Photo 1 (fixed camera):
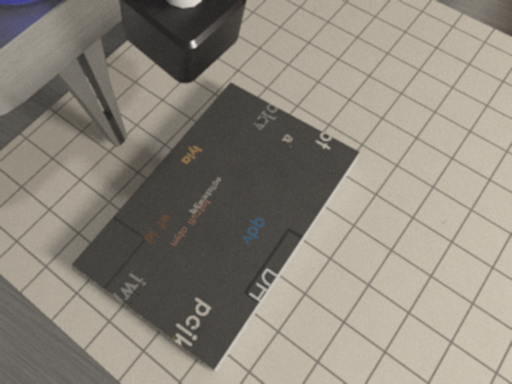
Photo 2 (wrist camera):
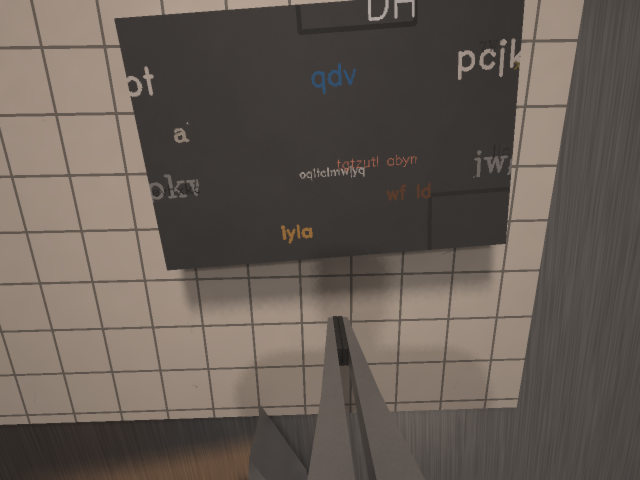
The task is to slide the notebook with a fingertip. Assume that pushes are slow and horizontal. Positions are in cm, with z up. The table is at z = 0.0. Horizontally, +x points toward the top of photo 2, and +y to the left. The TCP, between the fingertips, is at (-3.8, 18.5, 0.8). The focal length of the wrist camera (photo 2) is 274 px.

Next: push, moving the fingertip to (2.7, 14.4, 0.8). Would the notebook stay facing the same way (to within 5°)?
No.
